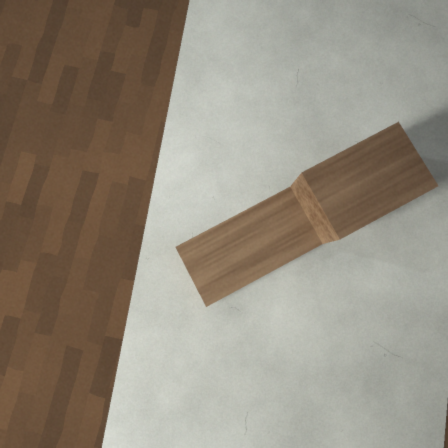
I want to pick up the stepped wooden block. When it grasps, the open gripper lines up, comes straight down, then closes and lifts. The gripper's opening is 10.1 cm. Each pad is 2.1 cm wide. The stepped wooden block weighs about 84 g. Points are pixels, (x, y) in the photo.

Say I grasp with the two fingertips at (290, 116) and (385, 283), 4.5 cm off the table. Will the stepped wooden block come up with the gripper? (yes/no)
no
